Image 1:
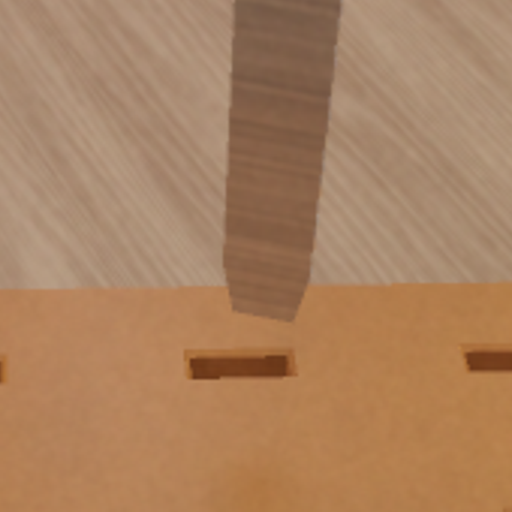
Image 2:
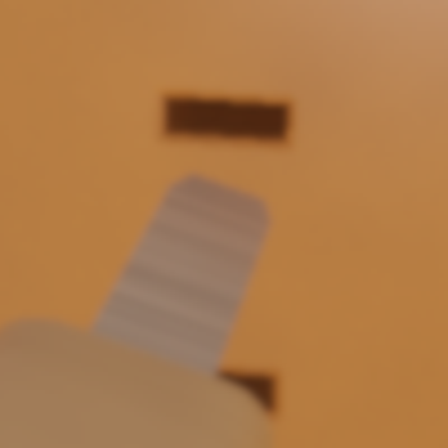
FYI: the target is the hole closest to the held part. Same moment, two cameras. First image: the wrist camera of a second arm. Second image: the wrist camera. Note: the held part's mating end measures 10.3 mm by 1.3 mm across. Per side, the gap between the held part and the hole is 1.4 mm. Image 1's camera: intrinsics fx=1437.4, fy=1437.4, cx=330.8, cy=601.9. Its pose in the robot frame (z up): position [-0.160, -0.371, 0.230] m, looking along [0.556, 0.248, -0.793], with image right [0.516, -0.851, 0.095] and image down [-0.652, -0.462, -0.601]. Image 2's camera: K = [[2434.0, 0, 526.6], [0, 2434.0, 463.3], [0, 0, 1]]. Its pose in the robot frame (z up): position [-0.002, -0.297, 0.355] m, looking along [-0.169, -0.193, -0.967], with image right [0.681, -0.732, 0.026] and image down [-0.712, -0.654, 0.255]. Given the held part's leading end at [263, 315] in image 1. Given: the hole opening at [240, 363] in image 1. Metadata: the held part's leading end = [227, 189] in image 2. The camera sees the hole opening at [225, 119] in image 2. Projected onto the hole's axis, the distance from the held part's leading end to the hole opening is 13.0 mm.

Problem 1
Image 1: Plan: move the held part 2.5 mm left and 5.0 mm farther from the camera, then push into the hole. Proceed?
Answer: Not yet. Swing the held part's back end 5° farther from the camera, pivoting on its tip. Turn it 17° counterclockwise, as seen from its back end. Then make that move, and slide it straight in.
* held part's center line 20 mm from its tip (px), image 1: [273, 189]
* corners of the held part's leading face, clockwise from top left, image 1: [233, 307], [294, 319], [293, 323], [232, 311]
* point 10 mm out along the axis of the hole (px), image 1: [244, 304]
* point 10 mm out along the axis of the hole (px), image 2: [215, 131]
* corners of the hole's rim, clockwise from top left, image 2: [163, 95], [288, 104], [286, 143], [161, 134]
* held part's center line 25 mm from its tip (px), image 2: [198, 254]
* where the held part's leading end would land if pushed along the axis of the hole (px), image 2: [239, 171]
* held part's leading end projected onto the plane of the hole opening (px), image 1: [257, 391]
